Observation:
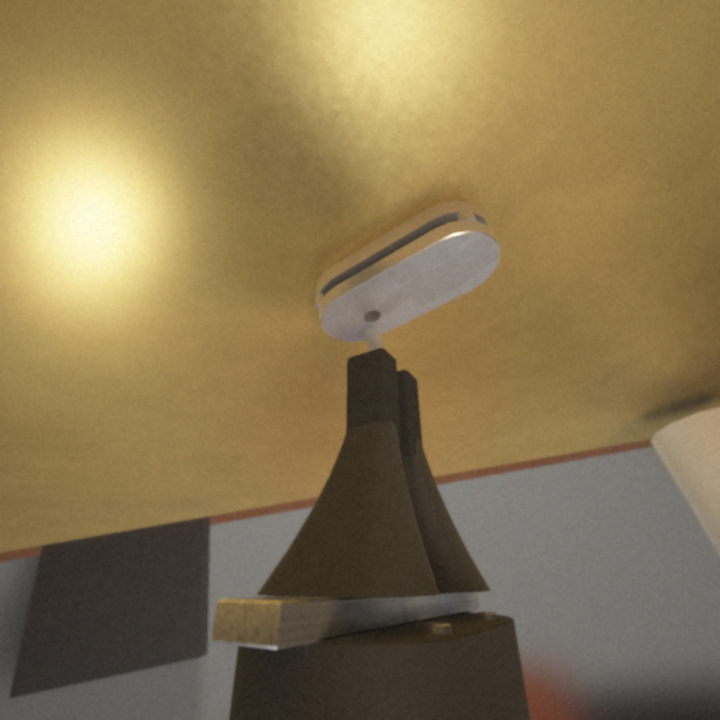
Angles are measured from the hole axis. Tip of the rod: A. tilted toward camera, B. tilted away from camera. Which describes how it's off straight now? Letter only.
B

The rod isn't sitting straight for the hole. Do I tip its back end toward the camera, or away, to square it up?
Away

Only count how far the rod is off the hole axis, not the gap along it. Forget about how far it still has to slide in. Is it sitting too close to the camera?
No

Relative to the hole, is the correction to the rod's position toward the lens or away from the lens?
Toward the lens

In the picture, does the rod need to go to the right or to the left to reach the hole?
It needs to go to the right.

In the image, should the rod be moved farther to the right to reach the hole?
Yes
